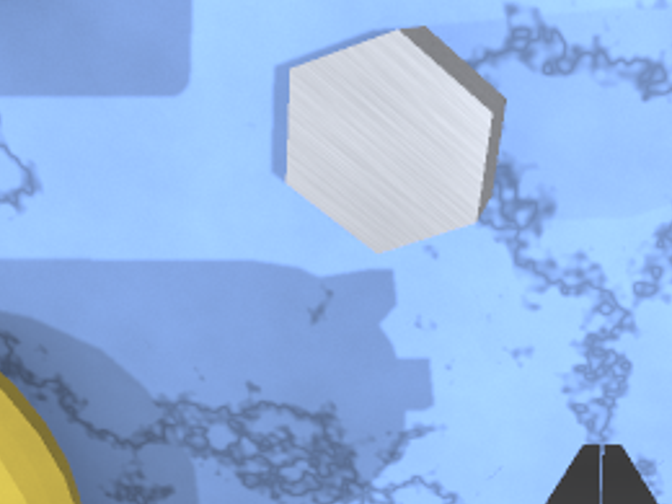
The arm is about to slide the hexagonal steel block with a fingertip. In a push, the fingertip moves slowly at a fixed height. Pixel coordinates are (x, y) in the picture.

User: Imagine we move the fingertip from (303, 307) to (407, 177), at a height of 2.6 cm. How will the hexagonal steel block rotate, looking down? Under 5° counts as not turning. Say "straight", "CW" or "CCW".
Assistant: CCW
